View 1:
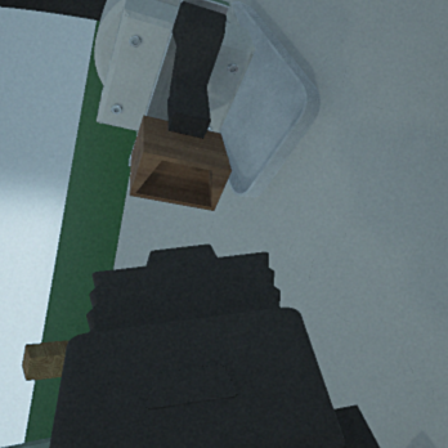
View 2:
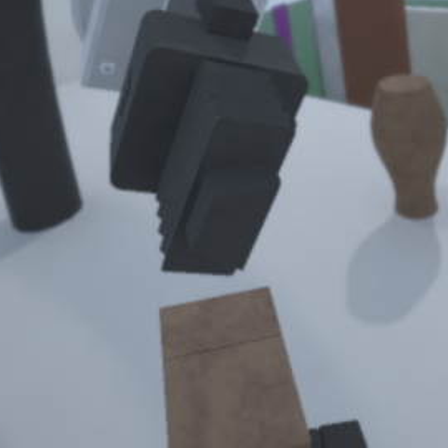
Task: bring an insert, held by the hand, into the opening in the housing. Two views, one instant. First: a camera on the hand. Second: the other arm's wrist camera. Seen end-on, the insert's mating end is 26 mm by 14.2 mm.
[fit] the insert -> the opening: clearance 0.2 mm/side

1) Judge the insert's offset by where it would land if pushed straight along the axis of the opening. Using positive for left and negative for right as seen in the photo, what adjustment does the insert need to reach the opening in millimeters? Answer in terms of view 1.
-2 mm
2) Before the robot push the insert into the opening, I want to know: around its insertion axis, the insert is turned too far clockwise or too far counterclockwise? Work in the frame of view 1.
Too far counterclockwise
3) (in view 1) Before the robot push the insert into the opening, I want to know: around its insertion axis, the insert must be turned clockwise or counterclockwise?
Clockwise
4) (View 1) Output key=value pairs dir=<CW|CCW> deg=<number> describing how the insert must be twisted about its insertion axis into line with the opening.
dir=CW deg=21
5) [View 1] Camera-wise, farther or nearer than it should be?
Farther
